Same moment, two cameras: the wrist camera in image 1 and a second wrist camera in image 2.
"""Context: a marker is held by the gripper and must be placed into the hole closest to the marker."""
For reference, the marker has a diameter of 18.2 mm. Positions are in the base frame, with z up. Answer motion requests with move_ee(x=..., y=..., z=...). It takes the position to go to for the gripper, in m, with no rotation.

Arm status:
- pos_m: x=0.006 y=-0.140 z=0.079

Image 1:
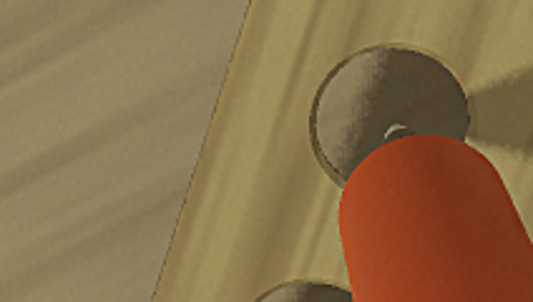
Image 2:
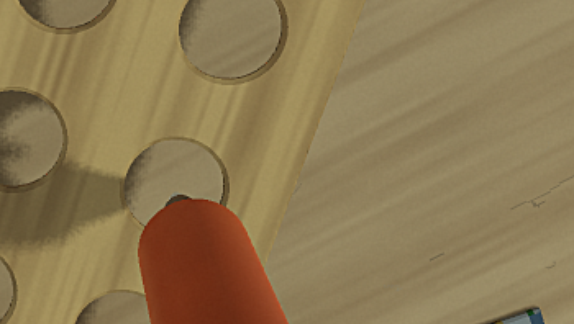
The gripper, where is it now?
x=0.006 y=-0.140 z=0.079
